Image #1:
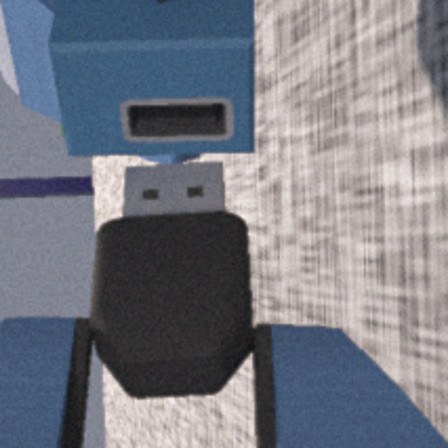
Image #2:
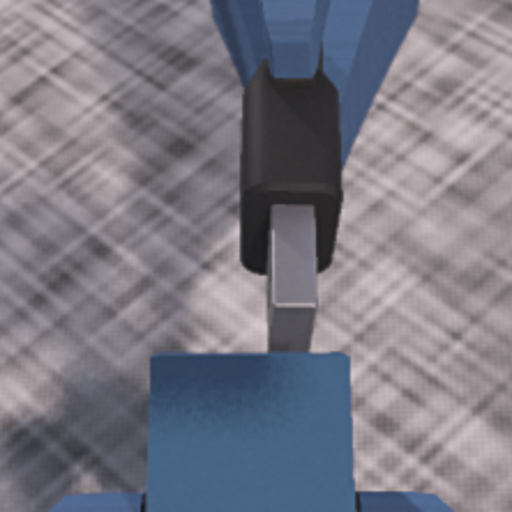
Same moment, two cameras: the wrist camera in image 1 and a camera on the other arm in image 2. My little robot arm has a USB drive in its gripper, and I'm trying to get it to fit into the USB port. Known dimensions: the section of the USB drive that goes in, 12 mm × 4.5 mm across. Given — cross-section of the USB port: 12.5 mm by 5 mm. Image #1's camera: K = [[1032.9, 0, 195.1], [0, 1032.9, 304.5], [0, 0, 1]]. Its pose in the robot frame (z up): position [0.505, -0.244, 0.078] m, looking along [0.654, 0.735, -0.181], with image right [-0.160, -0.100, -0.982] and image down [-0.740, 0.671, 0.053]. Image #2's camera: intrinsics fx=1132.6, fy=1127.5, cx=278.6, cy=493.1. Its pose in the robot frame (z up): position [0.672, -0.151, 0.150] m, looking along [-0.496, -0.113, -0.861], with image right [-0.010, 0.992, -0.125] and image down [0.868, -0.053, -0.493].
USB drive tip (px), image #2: x=291, y=335
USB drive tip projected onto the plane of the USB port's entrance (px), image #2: x=293, y=414
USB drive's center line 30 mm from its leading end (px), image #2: x=287, y=100
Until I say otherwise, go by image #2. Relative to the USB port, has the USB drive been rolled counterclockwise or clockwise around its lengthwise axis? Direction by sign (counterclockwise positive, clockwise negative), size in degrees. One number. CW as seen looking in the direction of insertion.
1.9
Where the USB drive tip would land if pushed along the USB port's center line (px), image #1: x=177, y=131
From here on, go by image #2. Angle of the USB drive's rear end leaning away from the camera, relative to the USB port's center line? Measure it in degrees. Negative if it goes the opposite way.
1.6
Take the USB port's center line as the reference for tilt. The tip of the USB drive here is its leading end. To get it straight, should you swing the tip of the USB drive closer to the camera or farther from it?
farther
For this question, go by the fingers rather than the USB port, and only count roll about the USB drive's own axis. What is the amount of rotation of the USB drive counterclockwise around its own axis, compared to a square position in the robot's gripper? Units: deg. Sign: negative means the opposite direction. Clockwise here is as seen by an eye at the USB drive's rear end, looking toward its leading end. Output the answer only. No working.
6.7
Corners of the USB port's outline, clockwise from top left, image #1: x=126, y=105, x=225, y=103, x=226, y=134, x=130, y=137
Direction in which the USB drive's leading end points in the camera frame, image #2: [0.01, 0.93, -0.36]
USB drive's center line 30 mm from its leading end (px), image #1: x=172, y=366
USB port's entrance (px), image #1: x=177, y=120
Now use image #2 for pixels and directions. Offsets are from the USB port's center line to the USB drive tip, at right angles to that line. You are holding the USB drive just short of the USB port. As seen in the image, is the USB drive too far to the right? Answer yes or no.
Yes
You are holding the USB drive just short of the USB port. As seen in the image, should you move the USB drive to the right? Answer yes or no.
No
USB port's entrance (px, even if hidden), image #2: x=275, y=414
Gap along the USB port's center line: 8.9 mm
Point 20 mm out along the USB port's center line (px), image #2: x=273, y=242
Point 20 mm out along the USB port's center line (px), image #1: x=171, y=228
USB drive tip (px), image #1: x=175, y=176
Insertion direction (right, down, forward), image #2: [0.01, 0.94, -0.33]
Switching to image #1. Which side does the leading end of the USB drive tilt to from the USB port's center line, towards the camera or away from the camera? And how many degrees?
Away, 0.1°
